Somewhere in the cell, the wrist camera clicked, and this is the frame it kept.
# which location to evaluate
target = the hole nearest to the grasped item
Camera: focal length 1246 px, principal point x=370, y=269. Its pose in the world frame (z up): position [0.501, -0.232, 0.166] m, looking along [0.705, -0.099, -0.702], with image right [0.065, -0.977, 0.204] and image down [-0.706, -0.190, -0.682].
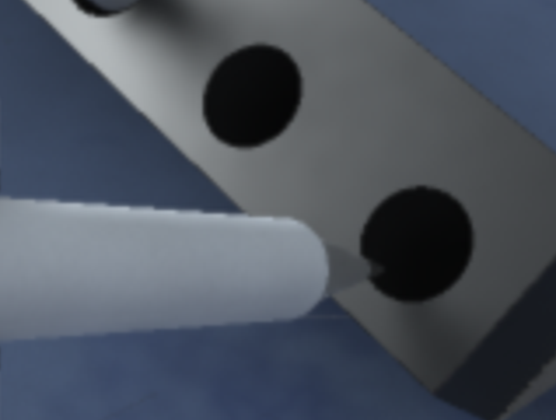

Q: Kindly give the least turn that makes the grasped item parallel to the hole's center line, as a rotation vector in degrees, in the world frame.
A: [7, 12, -3]
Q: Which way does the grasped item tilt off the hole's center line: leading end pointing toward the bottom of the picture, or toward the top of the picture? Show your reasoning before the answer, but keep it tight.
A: Leading end at x=379, y=269
50 mm back along its center line: x=192, y=269
If it were straight, that would be at x=232, y=167
The difference has a component of 93.2 px toward the bottom of the picture
At about 8.33 px/mm, that's 93.2 / 8.33 = 11.2 mm
Its tail end leans asin(11.2 / 50) = 13° that way, so its leading end points toward the top of the picture
Answer: up
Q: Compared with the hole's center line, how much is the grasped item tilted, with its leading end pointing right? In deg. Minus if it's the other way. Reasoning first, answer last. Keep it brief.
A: Leading end at x=379, y=269
50 mm back along its center line: x=192, y=269
If it were straight, that would be at x=232, y=167
The difference has a component of 43.2 px left
At about 7.83 px/mm, that's 43.2 / 7.83 = 5.5 mm
Its tail end leans asin(5.5 / 50) = 6° that way, so its leading end points right
Answer: 6
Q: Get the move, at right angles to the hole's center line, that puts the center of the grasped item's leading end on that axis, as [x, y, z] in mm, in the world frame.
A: [3.3, -3.4, 4.5]
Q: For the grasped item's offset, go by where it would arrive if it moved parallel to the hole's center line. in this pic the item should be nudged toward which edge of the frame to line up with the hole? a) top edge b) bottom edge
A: a
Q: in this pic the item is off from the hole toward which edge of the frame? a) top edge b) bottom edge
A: b
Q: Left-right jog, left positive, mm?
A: -4.8 mm
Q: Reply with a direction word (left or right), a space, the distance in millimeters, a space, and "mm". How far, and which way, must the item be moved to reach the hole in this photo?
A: right 4.8 mm
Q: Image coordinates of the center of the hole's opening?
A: x=415, y=243
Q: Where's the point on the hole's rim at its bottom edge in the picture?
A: x=416, y=302
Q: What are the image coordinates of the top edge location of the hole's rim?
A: x=415, y=186
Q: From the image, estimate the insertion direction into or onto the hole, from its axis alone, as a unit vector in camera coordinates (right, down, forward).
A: [0.34, 0.23, 0.91]
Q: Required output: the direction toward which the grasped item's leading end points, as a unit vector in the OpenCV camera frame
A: [0.44, 0.00, 0.90]
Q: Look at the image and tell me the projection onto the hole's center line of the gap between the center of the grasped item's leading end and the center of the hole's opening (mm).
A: 3.4
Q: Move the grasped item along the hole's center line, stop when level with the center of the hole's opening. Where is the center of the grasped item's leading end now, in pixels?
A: x=386, y=274
